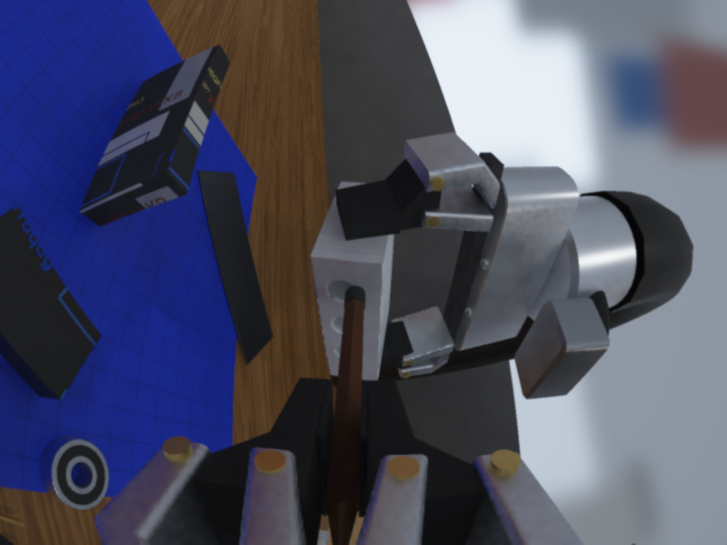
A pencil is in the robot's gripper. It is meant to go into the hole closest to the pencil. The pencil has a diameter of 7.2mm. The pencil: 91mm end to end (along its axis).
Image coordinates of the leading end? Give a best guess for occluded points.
(355, 292)
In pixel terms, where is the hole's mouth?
(341, 291)
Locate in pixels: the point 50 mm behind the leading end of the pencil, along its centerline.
(348, 406)
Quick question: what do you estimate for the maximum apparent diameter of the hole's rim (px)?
30 px
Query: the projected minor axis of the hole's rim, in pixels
19 px
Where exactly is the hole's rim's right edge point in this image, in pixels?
(356, 295)
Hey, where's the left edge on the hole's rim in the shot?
(327, 288)
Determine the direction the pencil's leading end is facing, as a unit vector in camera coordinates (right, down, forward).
[0.02, -0.51, 0.86]
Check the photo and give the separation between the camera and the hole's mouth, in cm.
12.7 cm
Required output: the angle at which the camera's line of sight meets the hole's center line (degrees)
49.9 degrees
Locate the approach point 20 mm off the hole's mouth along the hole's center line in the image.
(329, 337)
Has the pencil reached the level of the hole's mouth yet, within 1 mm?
yes
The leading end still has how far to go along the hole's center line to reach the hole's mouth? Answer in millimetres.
1 mm
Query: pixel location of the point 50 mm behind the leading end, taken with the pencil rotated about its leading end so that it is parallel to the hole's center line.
(323, 426)
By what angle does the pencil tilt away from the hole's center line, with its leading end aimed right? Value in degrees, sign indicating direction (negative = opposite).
-5.0
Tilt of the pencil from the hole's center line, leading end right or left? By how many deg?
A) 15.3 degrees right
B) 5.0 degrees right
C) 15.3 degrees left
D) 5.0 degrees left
D
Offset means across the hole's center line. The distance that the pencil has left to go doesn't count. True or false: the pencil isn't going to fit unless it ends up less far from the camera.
False
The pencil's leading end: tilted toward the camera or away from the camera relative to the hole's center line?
away
